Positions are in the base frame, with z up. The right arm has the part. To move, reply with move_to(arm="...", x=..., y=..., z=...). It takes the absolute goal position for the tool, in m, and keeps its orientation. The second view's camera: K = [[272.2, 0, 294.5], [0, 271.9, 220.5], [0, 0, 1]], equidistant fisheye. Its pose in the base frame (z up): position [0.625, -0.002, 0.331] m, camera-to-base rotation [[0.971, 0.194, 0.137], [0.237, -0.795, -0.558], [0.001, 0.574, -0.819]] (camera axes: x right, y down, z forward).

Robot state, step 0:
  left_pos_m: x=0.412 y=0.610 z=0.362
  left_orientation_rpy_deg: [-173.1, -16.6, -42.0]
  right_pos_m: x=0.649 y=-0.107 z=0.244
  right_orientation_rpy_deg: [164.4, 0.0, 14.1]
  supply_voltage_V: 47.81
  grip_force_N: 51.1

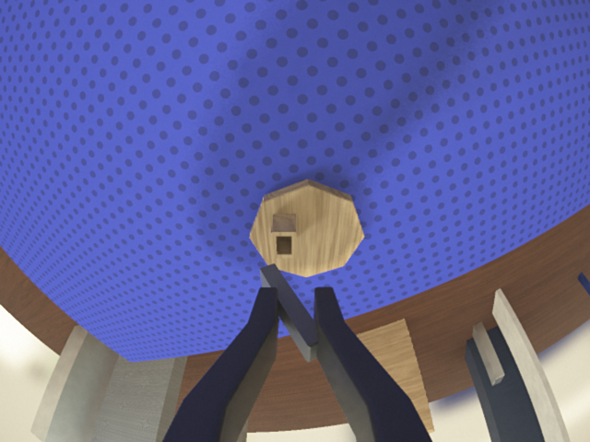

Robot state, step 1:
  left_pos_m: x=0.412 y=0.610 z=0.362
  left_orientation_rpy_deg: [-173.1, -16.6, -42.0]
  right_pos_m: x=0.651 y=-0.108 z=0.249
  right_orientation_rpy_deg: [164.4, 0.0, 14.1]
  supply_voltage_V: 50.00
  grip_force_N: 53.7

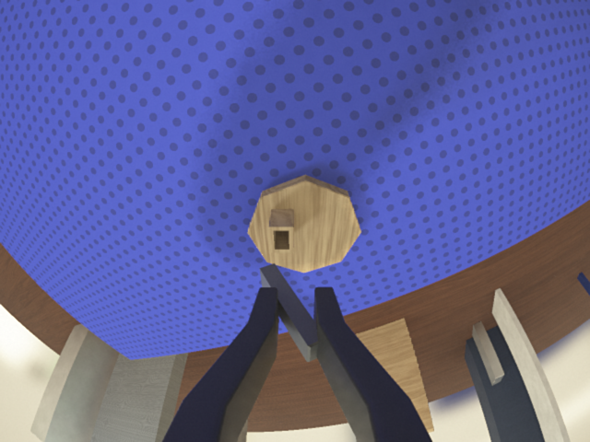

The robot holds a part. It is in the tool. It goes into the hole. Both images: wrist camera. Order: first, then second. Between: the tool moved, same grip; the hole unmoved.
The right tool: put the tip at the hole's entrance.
move_to(arm="right", x=0.658, y=-0.110, z=0.214)
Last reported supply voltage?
50.00 V
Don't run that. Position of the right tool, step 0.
x=0.649 y=-0.107 z=0.244
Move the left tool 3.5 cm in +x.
move_to(arm="left", x=0.447, y=0.610, z=0.362)
